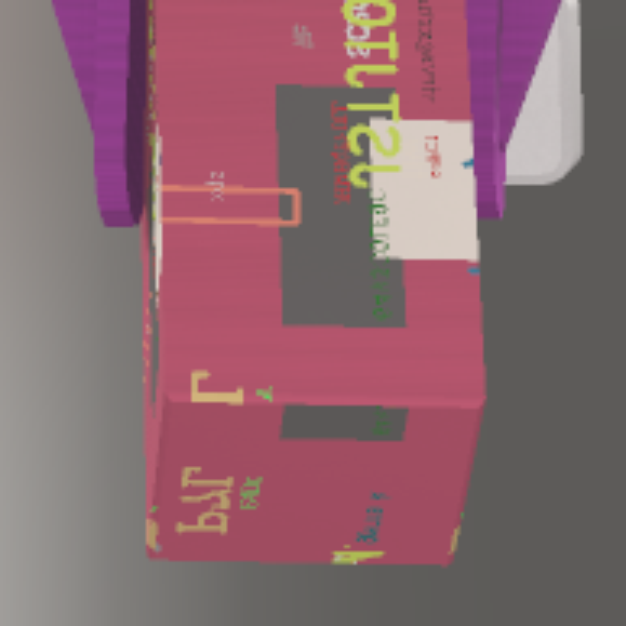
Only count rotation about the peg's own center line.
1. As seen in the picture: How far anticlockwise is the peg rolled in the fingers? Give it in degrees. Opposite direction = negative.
-11
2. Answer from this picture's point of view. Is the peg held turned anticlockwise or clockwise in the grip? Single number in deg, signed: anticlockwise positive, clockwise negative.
-11
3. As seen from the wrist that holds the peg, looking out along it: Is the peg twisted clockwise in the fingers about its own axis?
No
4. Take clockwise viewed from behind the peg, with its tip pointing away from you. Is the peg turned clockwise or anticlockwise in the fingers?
Anticlockwise
